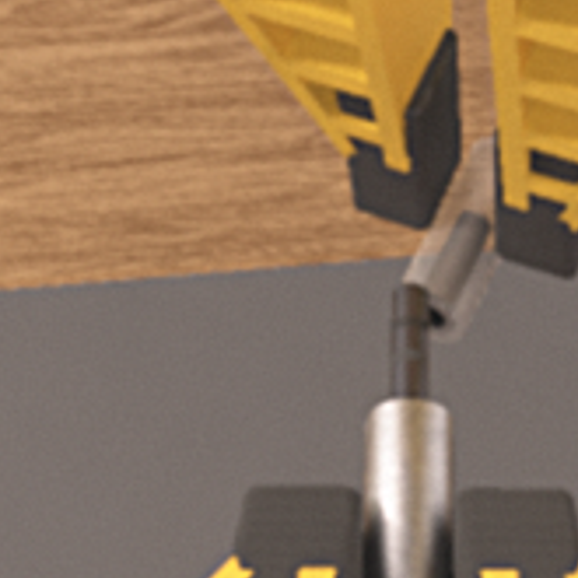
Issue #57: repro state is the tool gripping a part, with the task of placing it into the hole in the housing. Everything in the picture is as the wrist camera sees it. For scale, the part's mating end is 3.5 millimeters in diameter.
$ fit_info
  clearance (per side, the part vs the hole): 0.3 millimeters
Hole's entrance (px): (429, 315)
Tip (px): (410, 289)
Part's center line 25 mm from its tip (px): (408, 541)
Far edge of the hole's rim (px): (424, 325)
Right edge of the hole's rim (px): (446, 324)
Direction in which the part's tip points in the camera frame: [0.02, -0.73, 0.69]
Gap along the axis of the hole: 11.2 mm
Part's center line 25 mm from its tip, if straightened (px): (293, 517)

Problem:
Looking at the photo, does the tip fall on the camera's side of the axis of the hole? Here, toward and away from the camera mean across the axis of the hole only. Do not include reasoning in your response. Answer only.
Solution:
Yes

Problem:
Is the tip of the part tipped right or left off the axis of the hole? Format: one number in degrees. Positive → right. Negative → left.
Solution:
-22
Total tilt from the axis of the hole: 22°
